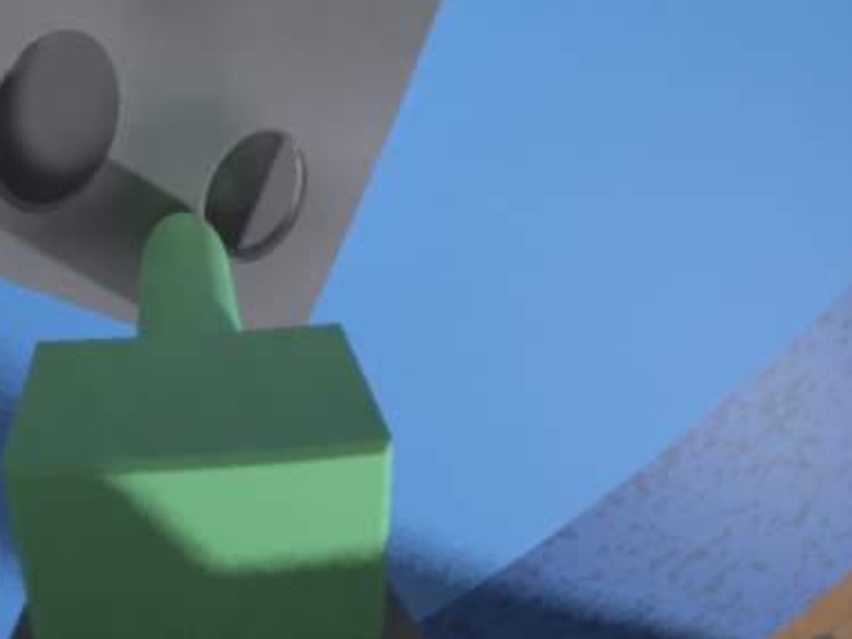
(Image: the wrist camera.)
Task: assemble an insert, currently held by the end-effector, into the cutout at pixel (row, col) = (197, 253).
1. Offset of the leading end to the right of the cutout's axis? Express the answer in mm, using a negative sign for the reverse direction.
-15.8
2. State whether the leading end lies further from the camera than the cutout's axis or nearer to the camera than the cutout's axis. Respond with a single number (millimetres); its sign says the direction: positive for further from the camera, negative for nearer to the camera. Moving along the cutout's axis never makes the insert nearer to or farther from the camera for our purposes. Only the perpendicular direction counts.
12.9
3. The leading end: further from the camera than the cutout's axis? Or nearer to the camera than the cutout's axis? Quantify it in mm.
further, 12.9 mm
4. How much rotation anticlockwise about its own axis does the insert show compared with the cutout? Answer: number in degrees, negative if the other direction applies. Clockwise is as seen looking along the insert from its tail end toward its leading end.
24
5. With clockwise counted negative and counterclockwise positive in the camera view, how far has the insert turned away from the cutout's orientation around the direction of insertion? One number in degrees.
+24°
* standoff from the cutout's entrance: 3.6 mm
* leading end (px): (185, 275)
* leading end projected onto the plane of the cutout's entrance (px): (184, 269)
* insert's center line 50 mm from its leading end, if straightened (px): (189, 394)
